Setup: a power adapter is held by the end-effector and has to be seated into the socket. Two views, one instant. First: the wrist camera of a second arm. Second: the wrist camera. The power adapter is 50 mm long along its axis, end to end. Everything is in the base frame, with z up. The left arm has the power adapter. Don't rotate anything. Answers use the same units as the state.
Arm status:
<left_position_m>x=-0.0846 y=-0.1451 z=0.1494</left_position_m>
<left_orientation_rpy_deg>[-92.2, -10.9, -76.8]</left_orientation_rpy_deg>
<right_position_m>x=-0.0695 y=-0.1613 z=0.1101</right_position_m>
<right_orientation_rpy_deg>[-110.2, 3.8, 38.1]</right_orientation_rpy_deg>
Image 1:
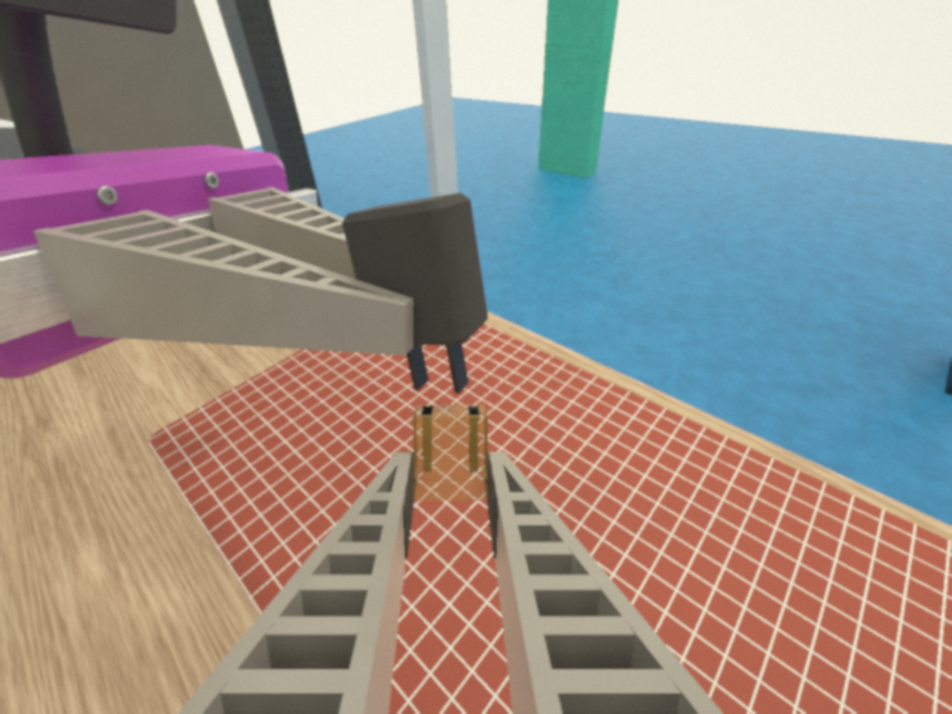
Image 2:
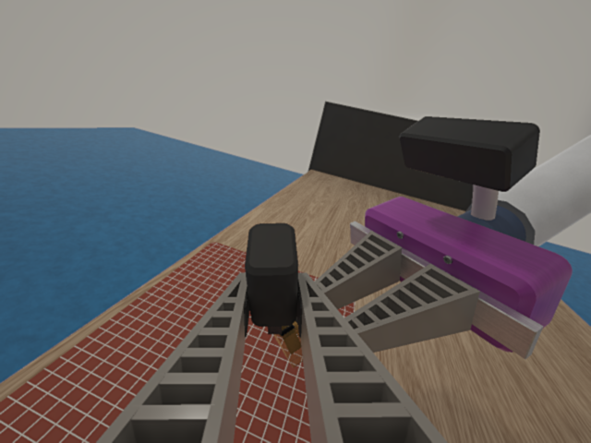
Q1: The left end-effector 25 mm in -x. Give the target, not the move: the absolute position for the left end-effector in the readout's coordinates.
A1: x=-0.1096 y=-0.1451 z=0.1494
